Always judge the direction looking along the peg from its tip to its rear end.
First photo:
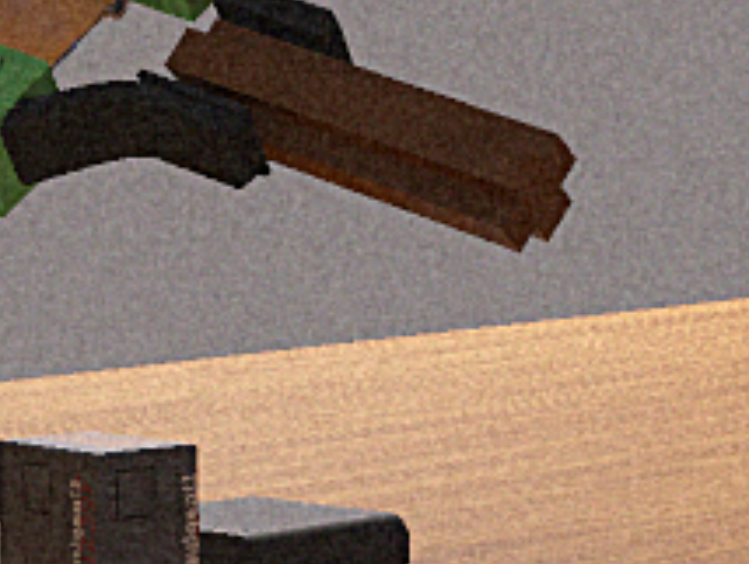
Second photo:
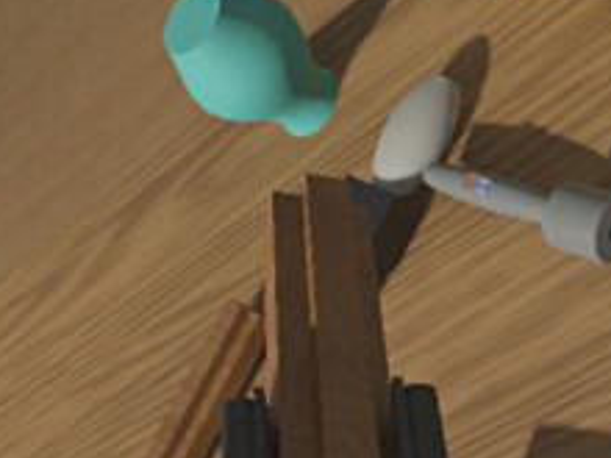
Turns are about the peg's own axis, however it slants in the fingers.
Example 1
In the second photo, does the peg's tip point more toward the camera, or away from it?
away
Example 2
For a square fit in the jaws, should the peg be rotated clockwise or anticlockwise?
clockwise
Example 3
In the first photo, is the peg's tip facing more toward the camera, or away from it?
toward
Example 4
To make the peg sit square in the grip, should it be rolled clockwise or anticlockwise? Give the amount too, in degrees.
clockwise, 16 deg
